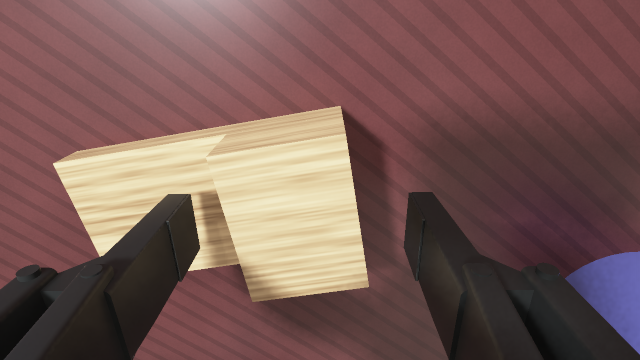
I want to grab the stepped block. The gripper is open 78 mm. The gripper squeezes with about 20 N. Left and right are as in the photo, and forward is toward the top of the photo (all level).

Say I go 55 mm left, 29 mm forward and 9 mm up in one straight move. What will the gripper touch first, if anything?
The stepped block
